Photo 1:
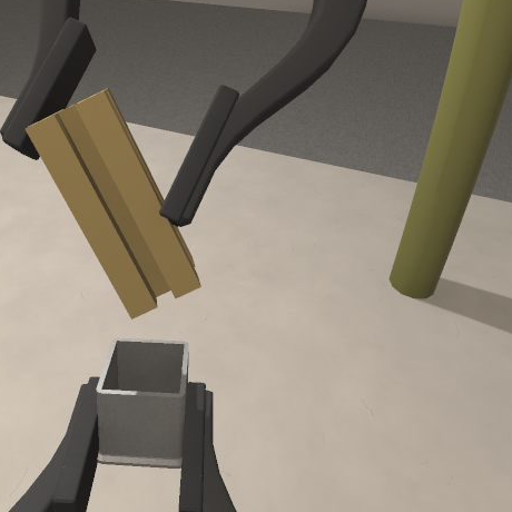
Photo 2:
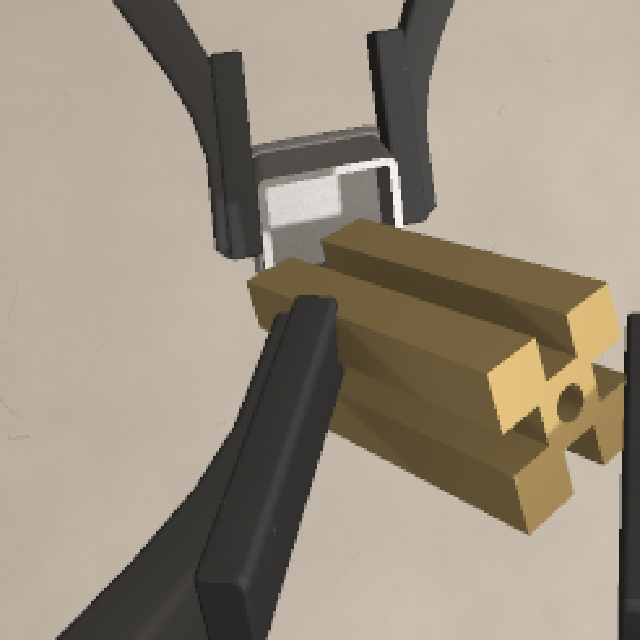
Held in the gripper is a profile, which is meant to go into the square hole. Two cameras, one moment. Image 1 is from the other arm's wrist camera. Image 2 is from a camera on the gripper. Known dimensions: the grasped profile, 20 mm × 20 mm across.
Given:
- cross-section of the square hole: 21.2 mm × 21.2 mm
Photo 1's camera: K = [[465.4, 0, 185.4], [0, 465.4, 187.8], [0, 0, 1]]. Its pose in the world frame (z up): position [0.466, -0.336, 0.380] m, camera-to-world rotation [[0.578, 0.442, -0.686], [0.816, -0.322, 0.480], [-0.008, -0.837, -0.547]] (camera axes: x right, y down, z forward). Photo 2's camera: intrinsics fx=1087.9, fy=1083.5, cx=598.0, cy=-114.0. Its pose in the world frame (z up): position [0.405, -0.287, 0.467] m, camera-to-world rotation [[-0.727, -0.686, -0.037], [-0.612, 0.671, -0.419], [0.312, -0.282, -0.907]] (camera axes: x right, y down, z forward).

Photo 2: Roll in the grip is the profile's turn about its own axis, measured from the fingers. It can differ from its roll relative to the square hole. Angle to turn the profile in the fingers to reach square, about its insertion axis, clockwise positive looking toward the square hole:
+22.0°
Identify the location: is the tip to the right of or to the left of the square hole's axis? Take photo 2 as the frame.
Left
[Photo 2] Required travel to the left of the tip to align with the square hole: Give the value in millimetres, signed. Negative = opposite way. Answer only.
-6
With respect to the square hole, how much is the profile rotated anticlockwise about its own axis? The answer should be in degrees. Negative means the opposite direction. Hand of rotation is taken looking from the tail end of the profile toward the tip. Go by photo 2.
9.9
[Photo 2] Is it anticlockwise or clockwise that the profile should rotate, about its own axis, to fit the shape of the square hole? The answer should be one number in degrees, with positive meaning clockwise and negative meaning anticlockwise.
9.9
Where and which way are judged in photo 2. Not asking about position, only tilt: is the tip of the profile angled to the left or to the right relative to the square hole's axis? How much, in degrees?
Left, 25.0°
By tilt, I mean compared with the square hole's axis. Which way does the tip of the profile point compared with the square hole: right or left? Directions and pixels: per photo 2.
Left
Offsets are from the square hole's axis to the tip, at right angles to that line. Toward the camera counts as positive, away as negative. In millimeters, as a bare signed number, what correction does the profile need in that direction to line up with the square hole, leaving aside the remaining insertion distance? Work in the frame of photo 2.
2
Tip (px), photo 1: [164, 285]
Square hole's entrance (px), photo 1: [145, 365]
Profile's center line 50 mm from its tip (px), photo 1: [79, 124]
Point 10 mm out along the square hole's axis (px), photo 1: [145, 335]
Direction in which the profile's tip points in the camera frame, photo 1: [0.41, 0.87, 0.27]
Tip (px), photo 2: [322, 308]
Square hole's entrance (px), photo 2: [335, 235]
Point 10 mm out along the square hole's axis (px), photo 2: [341, 252]
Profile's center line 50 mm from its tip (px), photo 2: [542, 392]
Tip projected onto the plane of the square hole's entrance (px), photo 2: [308, 260]
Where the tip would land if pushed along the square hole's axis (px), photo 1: [163, 358]
